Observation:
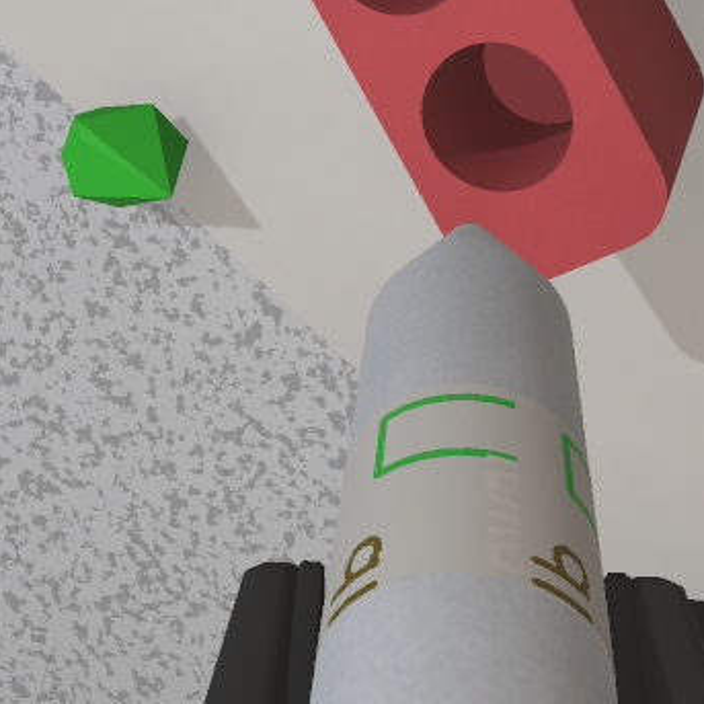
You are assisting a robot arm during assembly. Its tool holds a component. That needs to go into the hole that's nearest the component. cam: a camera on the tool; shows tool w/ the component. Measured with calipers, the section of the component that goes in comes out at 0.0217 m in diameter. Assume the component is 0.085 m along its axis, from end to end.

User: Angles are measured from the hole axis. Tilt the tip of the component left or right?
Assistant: Right

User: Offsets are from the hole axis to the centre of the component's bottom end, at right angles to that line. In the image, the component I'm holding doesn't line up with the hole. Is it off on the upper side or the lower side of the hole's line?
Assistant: lower

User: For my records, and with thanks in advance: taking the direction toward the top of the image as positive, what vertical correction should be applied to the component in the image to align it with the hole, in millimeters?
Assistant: +4.2 mm

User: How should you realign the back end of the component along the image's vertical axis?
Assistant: Tilt it up

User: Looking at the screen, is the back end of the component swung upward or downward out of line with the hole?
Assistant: downward

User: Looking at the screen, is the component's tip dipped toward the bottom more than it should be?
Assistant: No

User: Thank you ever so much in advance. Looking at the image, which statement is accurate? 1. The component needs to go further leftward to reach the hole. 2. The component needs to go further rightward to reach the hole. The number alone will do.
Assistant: 1
